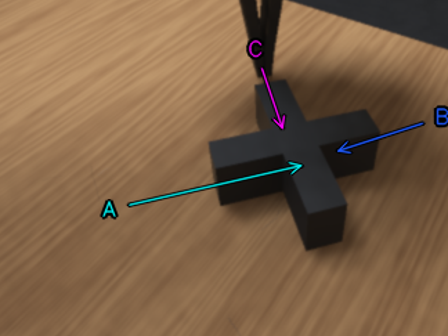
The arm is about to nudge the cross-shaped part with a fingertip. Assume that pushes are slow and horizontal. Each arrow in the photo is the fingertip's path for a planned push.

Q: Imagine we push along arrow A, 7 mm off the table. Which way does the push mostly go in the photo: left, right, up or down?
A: right

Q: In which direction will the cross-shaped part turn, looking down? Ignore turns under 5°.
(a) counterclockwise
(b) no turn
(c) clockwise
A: b
